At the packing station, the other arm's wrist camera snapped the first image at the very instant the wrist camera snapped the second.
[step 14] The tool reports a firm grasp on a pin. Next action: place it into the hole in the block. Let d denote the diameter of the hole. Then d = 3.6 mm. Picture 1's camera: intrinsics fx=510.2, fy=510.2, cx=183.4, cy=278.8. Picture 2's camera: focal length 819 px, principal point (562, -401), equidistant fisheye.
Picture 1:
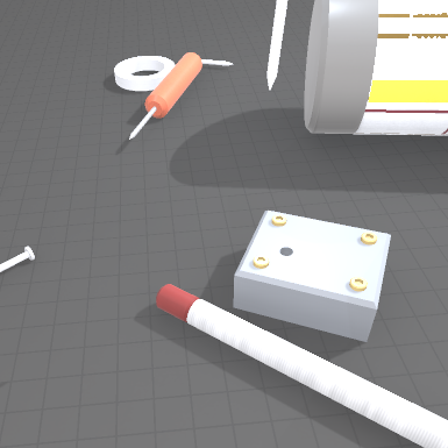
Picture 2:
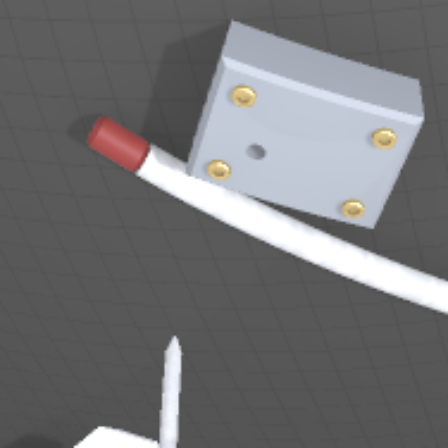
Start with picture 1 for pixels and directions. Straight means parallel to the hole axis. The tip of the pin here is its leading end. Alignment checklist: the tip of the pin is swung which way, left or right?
left
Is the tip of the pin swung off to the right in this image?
No.
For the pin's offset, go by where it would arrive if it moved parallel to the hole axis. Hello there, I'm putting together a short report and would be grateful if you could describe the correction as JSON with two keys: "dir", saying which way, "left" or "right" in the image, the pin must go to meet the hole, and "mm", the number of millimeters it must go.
{"dir": "right", "mm": 7.4}
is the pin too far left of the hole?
yes
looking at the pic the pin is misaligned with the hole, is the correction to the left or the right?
to the right
